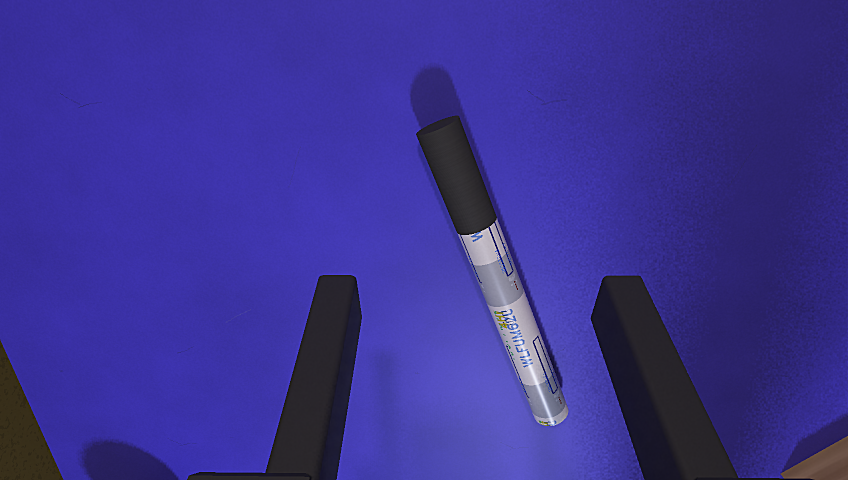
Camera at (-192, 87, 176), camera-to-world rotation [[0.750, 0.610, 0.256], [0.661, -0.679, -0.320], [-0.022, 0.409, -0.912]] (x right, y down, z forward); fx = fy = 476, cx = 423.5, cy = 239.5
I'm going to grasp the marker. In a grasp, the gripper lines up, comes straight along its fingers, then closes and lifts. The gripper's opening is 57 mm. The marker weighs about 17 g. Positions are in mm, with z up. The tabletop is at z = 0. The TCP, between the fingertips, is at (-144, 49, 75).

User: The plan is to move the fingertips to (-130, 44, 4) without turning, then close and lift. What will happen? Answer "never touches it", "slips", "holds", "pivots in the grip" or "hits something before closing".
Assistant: holds

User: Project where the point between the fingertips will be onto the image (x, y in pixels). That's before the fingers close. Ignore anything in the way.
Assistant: (480, 230)

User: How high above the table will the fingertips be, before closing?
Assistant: 4 mm

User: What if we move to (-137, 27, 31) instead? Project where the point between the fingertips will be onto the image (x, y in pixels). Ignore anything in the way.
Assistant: (438, 281)

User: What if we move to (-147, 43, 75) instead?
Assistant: (453, 304)

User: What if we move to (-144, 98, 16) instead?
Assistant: (567, 104)

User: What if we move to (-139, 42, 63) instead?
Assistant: (470, 299)

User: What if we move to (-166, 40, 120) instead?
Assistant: (355, 399)

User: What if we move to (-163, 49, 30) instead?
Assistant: (422, 187)

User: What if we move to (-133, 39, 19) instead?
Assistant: (468, 251)
